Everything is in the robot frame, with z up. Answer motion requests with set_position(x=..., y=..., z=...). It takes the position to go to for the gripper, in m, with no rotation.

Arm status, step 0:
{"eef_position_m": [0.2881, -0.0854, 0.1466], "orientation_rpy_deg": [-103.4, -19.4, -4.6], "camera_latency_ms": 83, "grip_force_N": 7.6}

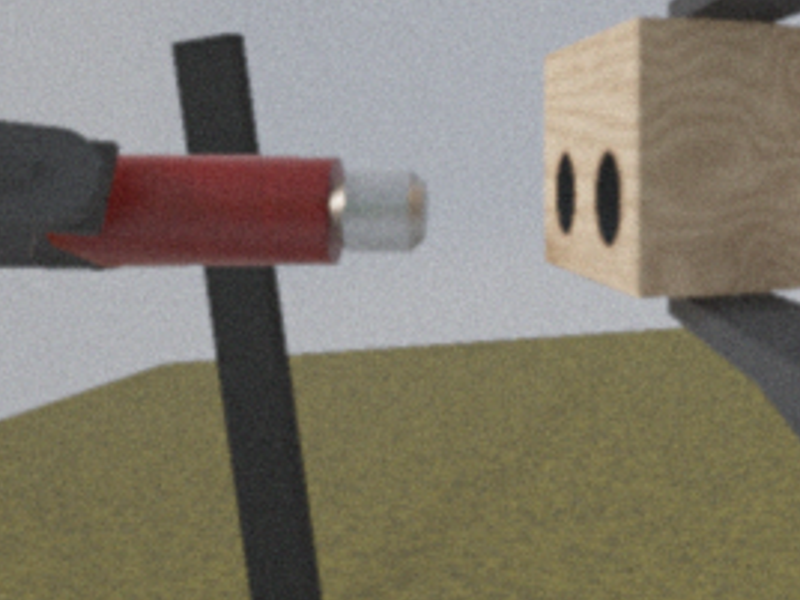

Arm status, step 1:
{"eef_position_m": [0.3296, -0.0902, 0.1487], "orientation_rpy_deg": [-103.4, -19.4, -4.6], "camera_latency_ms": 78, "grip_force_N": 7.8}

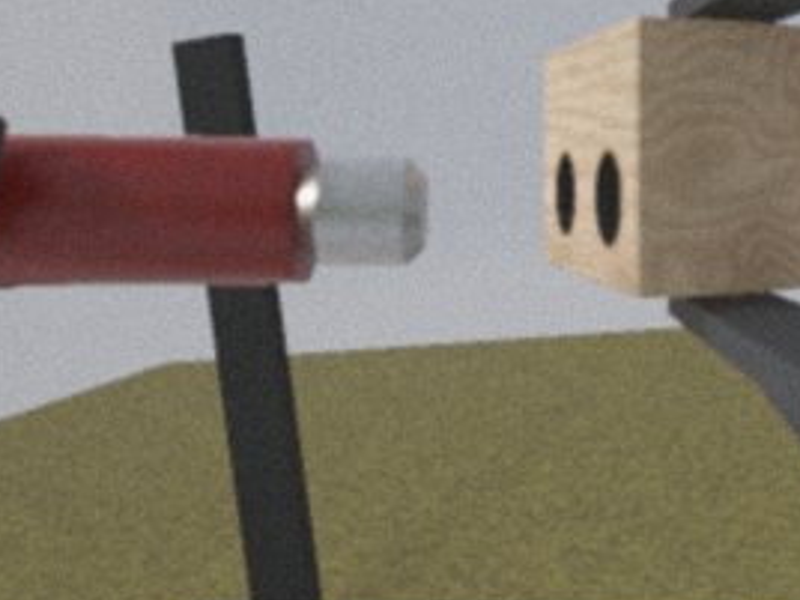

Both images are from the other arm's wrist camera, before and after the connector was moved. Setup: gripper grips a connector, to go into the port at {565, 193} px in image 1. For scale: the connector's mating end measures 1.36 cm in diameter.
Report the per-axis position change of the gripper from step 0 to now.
[0.0415, -0.0048, 0.0021]
